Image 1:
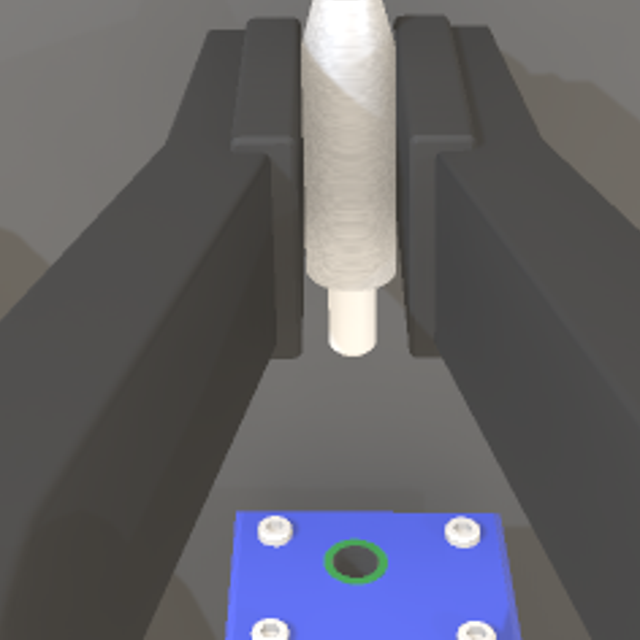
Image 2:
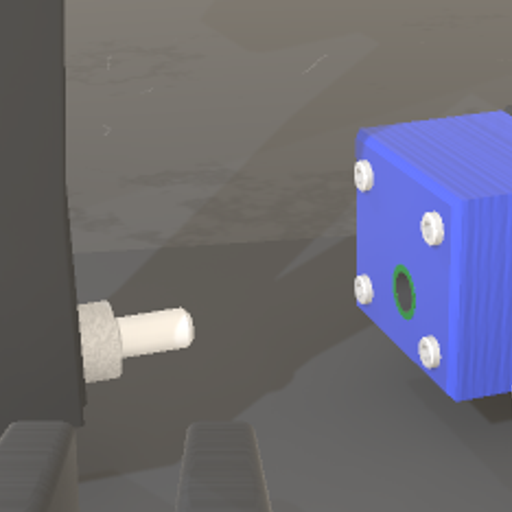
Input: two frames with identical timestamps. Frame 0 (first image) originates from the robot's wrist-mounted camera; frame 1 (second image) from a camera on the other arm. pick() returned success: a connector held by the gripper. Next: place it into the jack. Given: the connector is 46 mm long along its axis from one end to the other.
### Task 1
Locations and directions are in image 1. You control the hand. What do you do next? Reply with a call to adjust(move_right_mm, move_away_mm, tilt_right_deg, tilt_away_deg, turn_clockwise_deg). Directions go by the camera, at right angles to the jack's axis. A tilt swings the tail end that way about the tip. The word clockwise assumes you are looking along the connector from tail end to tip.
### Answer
adjust(0.0, 0.1, 0, 0, 0)
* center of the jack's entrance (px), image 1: (355, 561)
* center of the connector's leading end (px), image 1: (352, 347)
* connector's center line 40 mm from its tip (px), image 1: (347, 40)
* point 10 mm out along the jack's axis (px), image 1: (354, 497)
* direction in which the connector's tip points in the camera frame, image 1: [0.04, 0.94, 0.34]
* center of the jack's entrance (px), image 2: (404, 292)
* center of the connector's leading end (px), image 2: (189, 326)
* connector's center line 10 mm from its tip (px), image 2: (119, 338)
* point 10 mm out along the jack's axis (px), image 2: (339, 302)
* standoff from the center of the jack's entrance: 32.1 mm
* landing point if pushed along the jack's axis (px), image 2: (404, 291)
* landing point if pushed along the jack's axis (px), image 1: (355, 562)
